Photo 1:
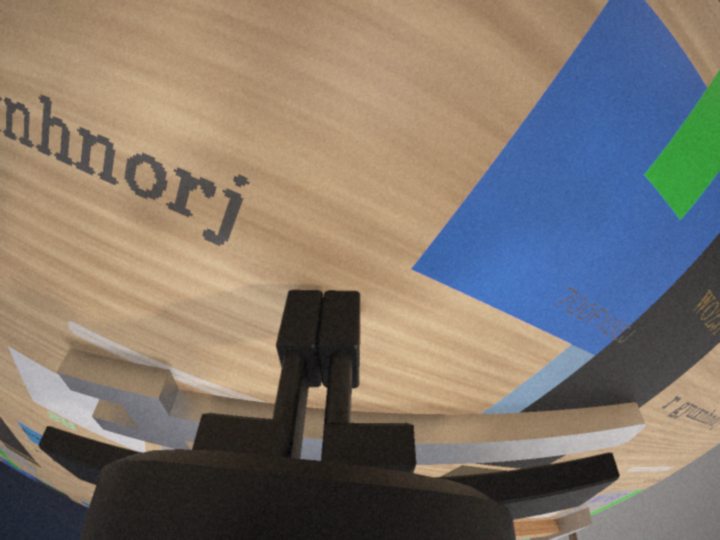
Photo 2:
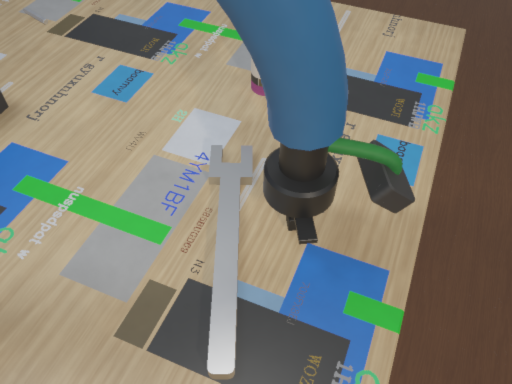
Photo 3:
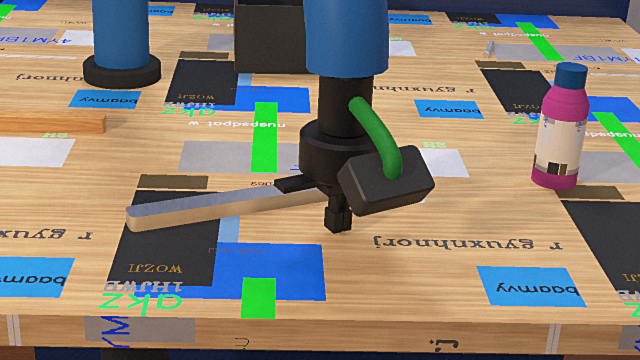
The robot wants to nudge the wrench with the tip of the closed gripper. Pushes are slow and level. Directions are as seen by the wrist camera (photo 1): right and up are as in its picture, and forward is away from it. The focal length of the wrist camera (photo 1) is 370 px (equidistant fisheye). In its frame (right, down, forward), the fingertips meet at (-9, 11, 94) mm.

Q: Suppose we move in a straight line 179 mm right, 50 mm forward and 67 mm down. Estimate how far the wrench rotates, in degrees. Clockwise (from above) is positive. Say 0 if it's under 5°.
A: 0

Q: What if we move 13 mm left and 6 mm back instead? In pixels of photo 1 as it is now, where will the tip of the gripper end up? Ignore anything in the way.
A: (270, 315)

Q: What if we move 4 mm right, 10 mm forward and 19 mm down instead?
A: (344, 373)

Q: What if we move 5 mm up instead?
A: (325, 293)

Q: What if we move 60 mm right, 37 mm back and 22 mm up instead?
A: (629, 214)
